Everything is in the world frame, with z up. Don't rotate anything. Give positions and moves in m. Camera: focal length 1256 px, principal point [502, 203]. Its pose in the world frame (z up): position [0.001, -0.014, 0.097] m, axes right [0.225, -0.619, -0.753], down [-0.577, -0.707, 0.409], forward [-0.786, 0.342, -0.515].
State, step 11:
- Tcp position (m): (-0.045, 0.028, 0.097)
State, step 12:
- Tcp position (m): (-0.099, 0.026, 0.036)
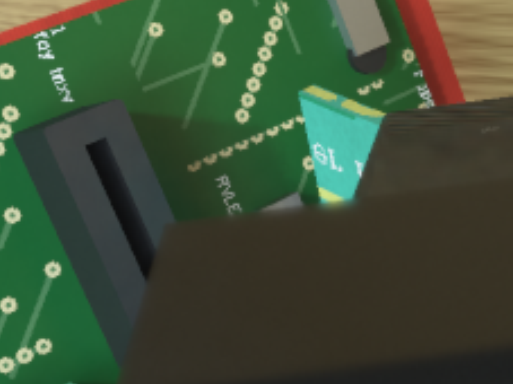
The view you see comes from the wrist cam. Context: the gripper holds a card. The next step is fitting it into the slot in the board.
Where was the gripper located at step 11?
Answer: (-0.045, 0.028, 0.097)
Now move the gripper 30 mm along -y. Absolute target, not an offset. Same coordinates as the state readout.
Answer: (-0.099, -0.004, 0.036)
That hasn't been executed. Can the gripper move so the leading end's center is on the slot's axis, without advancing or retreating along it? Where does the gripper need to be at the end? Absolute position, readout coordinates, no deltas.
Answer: (-0.098, 0.027, 0.054)
